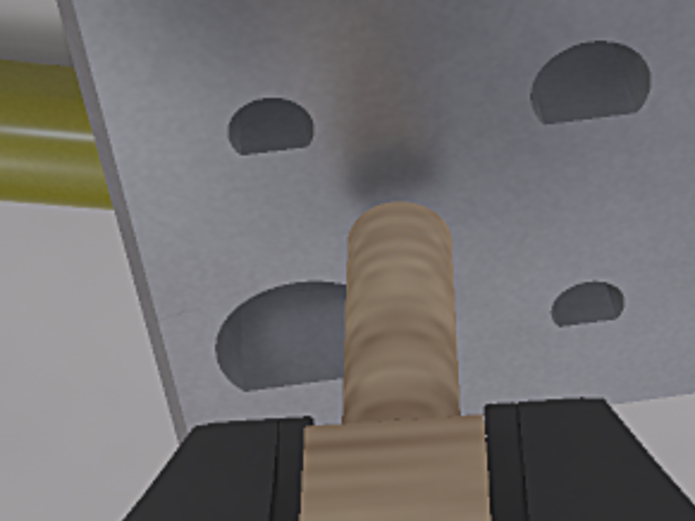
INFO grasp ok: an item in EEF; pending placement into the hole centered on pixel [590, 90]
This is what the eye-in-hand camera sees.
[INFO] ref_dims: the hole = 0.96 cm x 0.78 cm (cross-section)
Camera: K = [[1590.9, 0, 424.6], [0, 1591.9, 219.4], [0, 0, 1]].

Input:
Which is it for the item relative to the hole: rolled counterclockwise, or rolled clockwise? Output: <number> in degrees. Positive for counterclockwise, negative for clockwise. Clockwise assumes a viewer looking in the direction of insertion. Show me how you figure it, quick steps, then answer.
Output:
Across its tip, its midline runs from [348, 246] to [451, 239]
Matched to the hole, that would run from [348, 246] to [451, 239]
So it's rolled about 0°
Answer: 0
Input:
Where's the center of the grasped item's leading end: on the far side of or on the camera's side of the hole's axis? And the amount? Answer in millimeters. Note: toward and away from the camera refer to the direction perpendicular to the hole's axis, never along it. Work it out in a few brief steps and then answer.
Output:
Tip at [399, 242], hole at [590, 90]
Gap along the axis ≈ 3.8 mm
Pushed straight in, it lands at [394, 210]
Its miss has a component of 72.1 px away from the camera
Scale that way ≈ 9.21 px/mm
Offset = 72.1 / 9.21 = 7.8 mm
Answer: 7.8 mm to the far side
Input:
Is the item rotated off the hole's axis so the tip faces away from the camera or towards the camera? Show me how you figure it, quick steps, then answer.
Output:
If it were straight, the item would be seen about 45° from end-on
It's seen about 40° from end-on
Its back end leans 45 - 40 = 5° towards the camera, so its tip points away from the camera
Answer: Away
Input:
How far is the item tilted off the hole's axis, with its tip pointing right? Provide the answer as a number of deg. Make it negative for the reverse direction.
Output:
5
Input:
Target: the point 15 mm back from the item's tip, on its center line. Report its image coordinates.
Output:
[401, 373]
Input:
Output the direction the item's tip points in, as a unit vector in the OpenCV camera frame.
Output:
[-0.02, -0.63, 0.78]
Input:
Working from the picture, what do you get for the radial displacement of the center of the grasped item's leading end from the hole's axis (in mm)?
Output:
19.2
